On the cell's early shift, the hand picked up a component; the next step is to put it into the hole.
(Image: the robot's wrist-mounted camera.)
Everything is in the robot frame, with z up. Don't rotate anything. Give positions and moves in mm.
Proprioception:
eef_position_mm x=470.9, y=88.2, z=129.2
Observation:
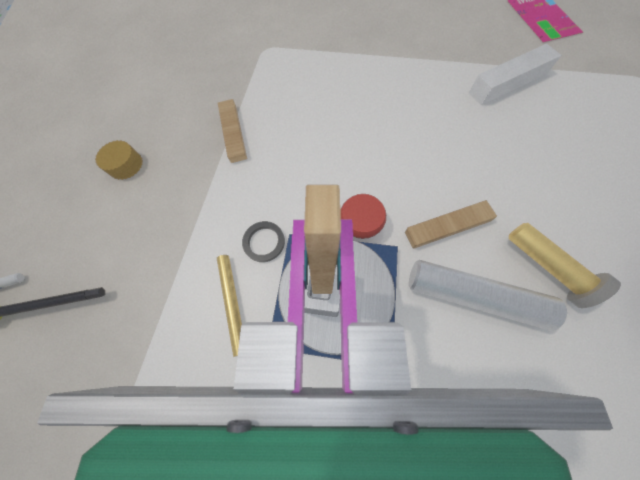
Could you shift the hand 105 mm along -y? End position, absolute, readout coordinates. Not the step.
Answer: x=470.9, y=-16.8, z=129.2
